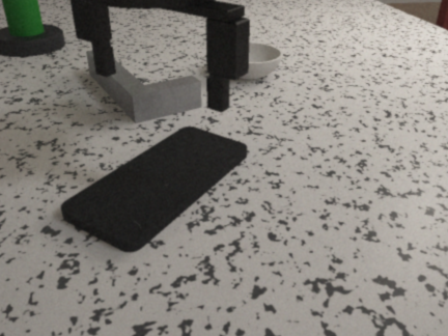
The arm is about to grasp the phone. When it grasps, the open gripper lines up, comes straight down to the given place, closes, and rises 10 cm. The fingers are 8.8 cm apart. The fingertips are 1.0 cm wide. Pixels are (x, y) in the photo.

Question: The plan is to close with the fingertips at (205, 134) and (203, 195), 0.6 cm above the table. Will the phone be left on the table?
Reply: Yes
